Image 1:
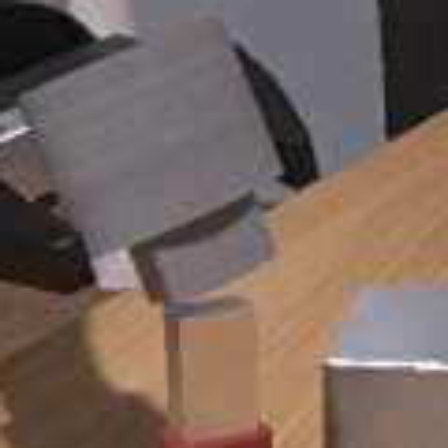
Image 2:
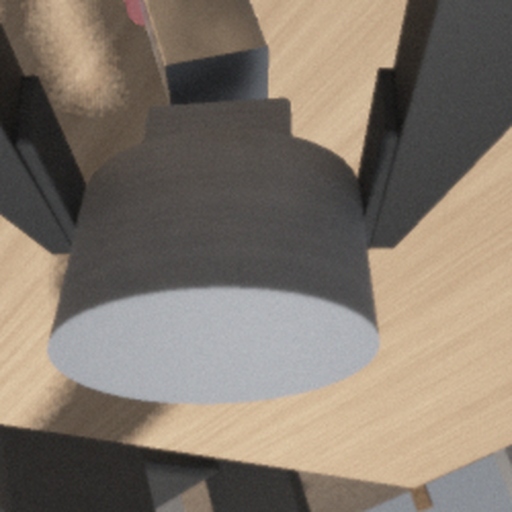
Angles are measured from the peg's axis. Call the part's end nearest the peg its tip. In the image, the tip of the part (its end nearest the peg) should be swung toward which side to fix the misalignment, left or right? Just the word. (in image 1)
left
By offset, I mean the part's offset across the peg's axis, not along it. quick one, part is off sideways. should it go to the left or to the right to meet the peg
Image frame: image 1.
to the left
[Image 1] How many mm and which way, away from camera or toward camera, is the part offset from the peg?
7.0 mm toward the camera.
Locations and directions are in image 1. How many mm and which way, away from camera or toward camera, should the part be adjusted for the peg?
7.0 mm away from the camera.
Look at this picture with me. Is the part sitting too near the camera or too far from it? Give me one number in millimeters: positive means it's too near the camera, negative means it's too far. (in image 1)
+7.0 mm
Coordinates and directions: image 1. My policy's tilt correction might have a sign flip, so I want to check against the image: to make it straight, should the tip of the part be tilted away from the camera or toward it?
The tip should be tilted away from the camera.
